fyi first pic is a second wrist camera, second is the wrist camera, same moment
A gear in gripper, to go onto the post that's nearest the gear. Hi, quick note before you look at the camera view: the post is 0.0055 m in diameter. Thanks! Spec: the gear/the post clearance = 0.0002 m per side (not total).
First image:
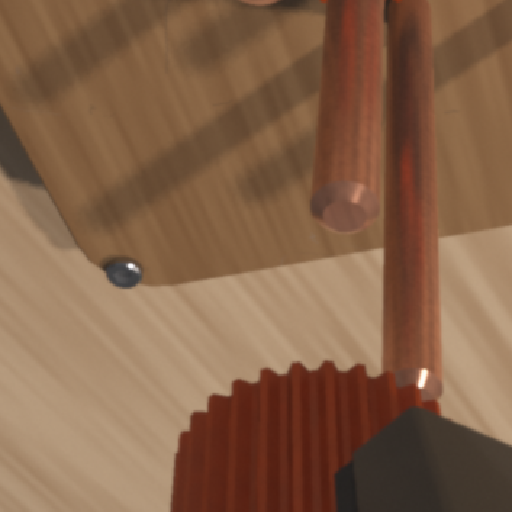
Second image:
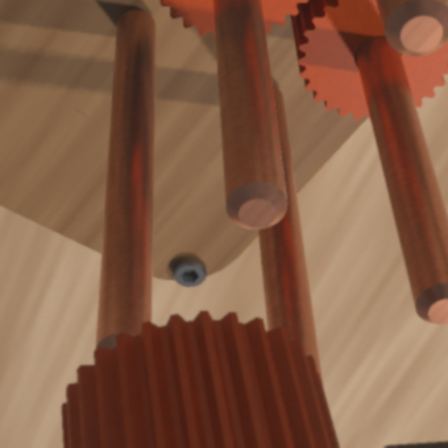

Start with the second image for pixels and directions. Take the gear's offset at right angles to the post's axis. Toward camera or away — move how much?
3.1 mm toward the camera.

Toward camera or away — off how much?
3.1 mm away from the camera.

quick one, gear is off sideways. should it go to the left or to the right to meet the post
to the right

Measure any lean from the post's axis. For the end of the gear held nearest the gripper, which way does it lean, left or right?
right

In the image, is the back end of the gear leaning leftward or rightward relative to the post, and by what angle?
Rightward, 6°

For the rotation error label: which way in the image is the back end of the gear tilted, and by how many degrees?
Right, 6°
